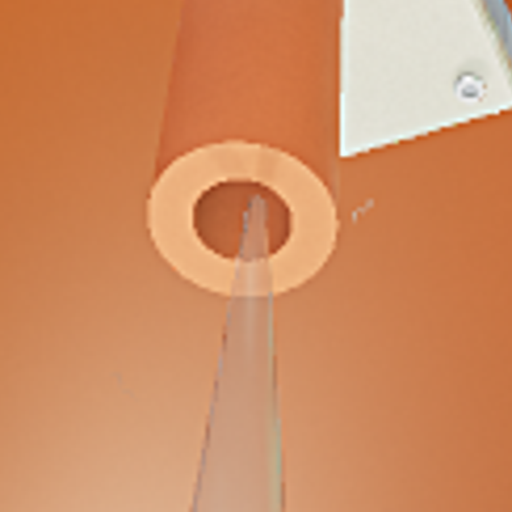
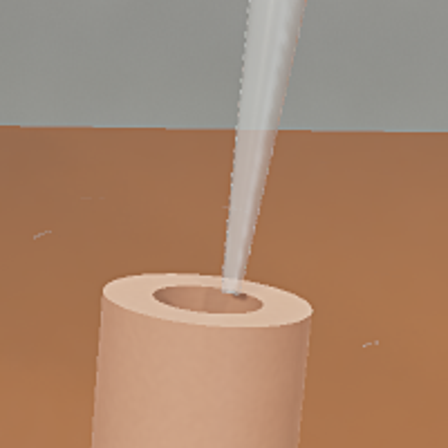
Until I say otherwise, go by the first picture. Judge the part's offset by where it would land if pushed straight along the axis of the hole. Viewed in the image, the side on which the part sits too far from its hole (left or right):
Right
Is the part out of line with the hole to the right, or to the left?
right
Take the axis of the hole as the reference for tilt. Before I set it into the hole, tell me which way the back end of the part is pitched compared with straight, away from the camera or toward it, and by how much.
Toward the camera by 11°
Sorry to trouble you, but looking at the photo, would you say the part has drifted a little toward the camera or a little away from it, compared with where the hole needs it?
toward
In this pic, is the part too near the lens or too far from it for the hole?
Too near
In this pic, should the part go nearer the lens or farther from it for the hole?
Farther
